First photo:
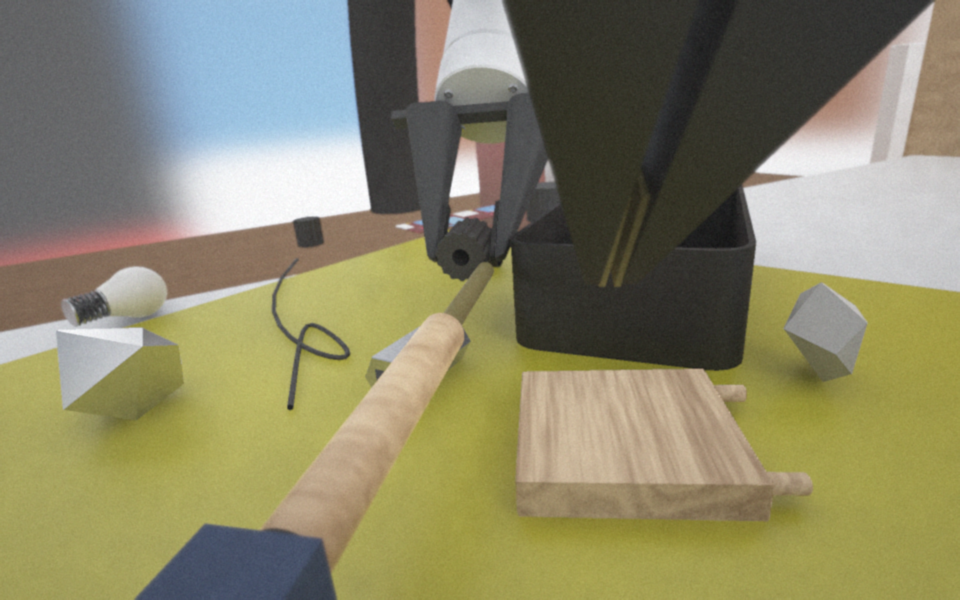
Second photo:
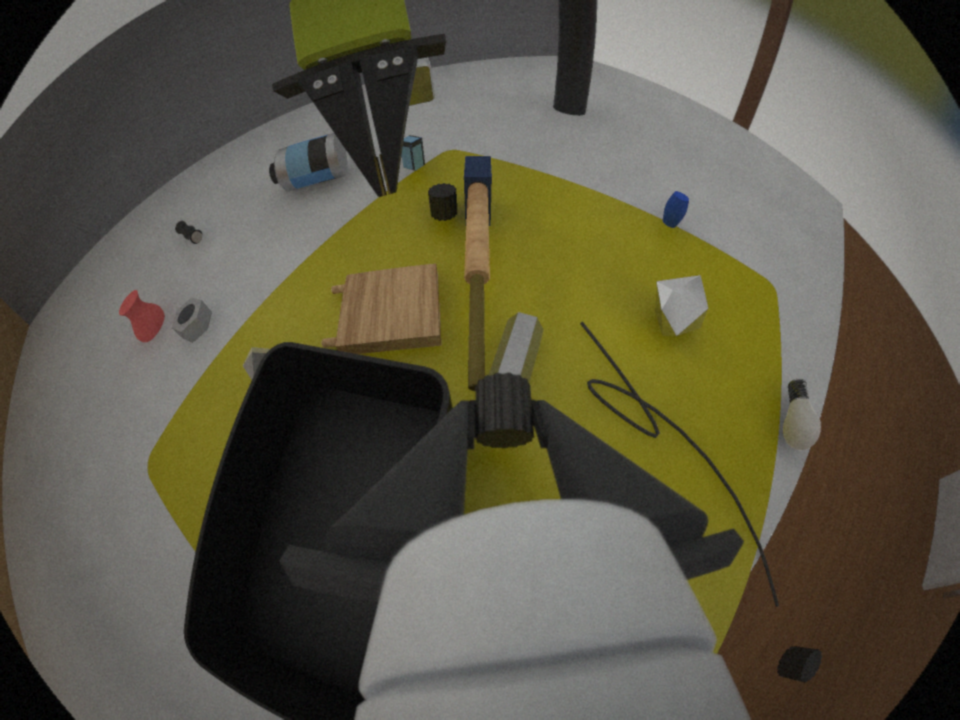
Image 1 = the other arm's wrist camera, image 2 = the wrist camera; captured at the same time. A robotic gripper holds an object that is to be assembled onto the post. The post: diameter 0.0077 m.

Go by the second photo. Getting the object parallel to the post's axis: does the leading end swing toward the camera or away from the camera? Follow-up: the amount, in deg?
4 deg toward
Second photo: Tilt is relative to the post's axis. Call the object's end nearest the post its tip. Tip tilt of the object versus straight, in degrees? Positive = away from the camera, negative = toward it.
+4°
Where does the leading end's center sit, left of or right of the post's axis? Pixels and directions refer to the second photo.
Right
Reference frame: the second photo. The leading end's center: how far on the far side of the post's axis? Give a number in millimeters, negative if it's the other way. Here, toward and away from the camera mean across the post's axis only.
-5.2
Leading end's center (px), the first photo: (460, 257)
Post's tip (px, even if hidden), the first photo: (485, 270)
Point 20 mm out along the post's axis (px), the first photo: (494, 257)
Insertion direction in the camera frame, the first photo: [-0.22, 0.36, -0.91]
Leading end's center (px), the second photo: (502, 386)
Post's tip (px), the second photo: (476, 388)
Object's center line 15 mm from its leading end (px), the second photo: (503, 418)
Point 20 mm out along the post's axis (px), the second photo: (476, 431)
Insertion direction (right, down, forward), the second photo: [0.00, -0.87, 0.49]
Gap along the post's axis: 1.6 mm
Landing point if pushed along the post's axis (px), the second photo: (502, 383)
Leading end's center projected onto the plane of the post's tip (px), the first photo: (459, 258)
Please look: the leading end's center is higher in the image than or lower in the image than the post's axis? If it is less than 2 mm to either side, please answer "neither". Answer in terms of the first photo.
Higher
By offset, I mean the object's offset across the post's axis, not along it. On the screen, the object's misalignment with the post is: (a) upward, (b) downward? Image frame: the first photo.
(a) upward
